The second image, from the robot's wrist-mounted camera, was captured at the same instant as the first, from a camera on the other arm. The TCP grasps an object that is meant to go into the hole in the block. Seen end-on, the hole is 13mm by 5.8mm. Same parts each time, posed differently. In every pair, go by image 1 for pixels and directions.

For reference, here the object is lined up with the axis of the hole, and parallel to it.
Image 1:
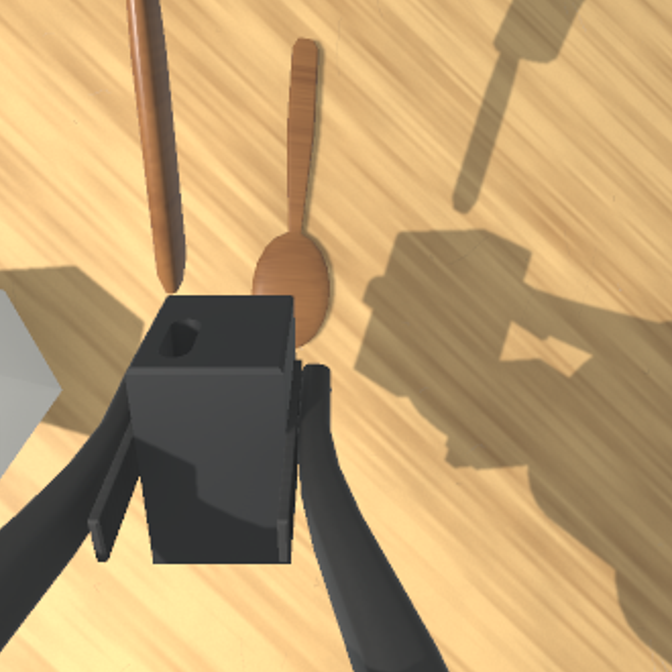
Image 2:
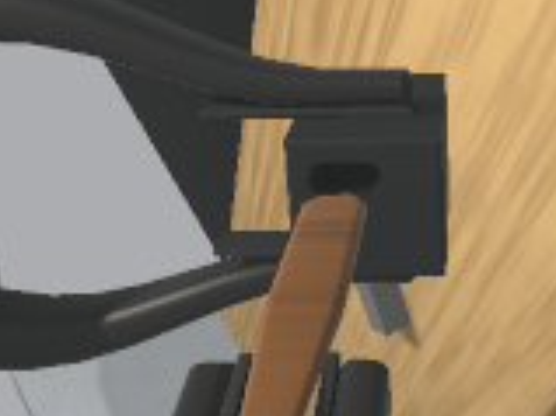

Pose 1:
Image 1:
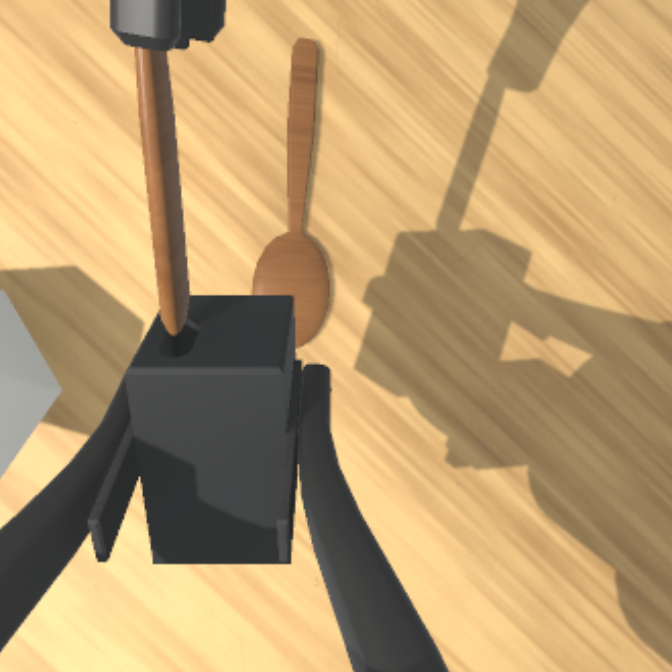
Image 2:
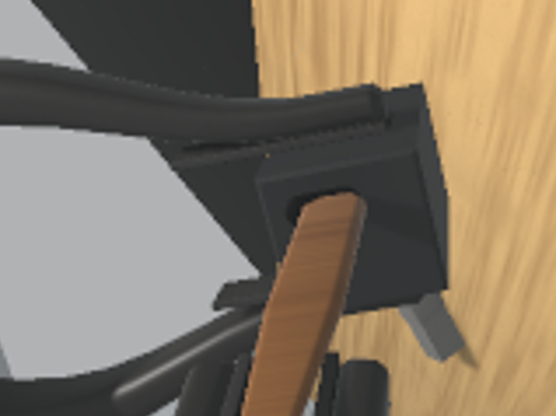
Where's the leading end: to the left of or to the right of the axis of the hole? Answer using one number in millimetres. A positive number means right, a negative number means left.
-0.2

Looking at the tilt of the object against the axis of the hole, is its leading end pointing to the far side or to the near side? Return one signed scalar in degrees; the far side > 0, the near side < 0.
1

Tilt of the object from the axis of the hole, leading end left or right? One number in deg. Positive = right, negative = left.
-1

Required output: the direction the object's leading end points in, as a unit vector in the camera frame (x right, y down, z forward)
[-0.02, 0.92, 0.39]

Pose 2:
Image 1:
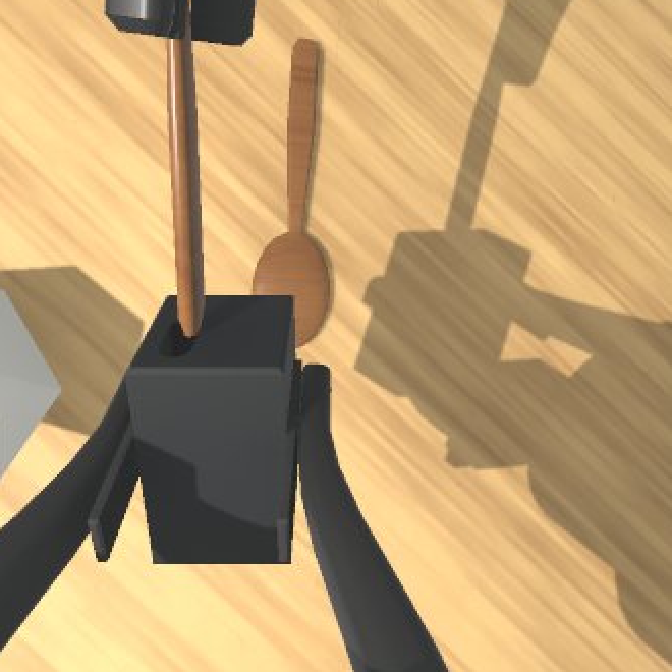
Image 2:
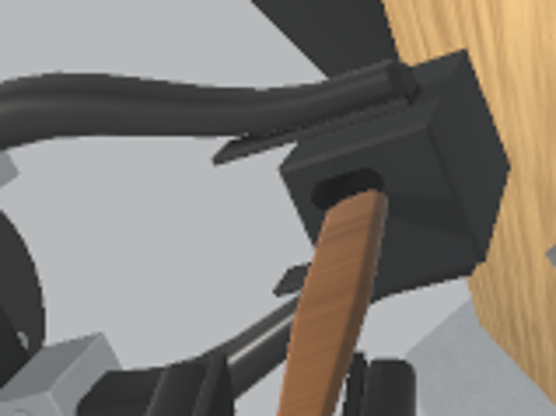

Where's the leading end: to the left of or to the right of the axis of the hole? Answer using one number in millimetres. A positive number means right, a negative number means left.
2.3

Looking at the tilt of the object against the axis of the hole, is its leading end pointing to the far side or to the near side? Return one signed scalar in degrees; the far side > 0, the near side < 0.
-8

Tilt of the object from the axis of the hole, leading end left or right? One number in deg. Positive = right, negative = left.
-3

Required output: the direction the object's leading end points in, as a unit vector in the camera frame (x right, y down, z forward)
[-0.01, 0.97, 0.24]

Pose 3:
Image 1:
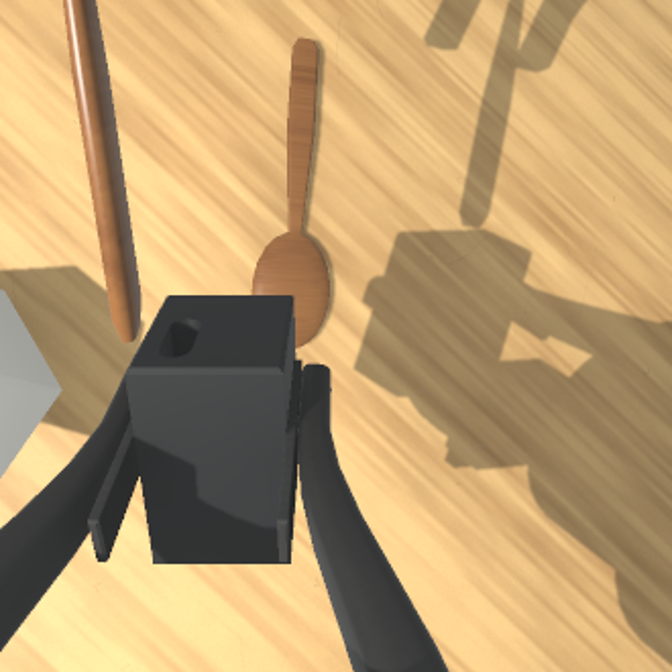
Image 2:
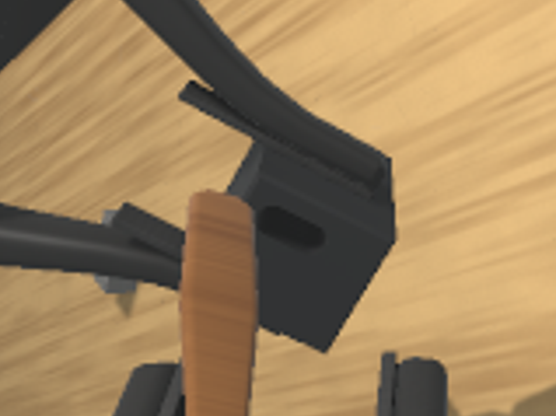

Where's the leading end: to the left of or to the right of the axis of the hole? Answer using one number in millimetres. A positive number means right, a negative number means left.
-7.6

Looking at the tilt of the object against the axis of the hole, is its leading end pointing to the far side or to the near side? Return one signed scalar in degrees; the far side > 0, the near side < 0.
-7

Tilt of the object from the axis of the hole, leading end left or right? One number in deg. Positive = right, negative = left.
1

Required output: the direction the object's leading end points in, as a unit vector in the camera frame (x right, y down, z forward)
[0.05, 0.96, 0.28]

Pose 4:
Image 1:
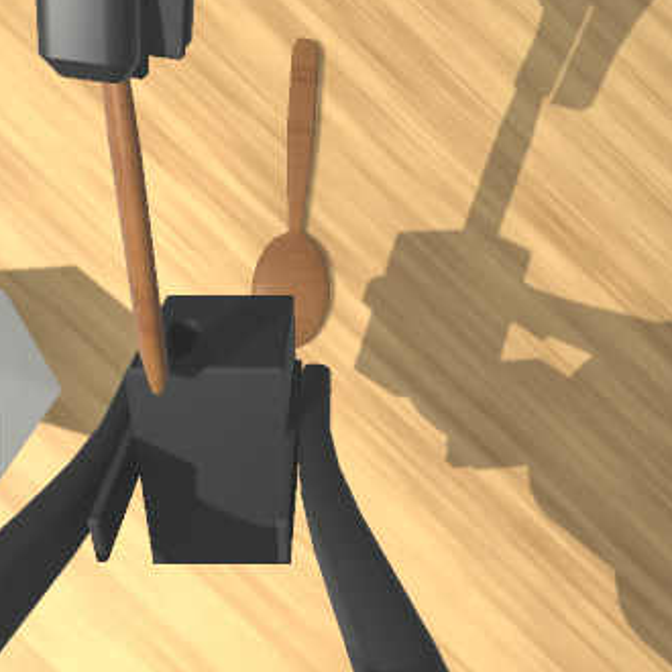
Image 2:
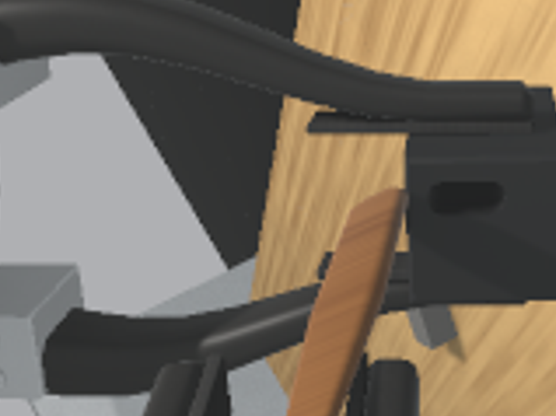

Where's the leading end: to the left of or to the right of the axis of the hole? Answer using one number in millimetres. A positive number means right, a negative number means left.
-4.7

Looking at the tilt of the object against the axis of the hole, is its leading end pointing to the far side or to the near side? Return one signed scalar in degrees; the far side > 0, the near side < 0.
3

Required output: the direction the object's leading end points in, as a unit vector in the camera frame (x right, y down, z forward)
[-0.01, 0.91, 0.42]
